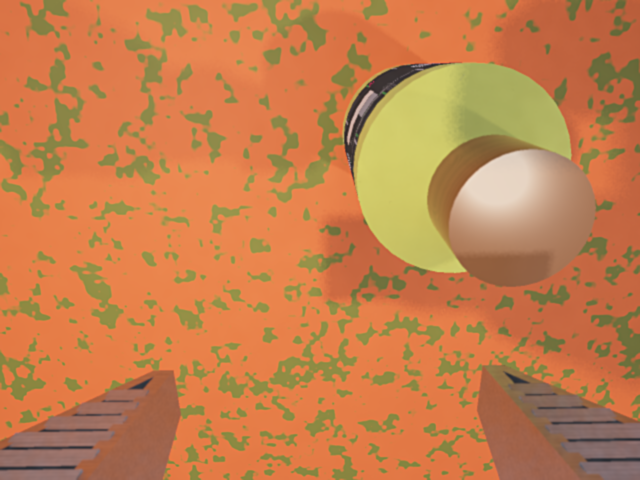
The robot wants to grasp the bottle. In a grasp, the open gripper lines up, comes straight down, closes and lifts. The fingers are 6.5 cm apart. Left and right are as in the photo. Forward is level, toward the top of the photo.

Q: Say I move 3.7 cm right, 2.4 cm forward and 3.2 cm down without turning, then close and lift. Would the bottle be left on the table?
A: No
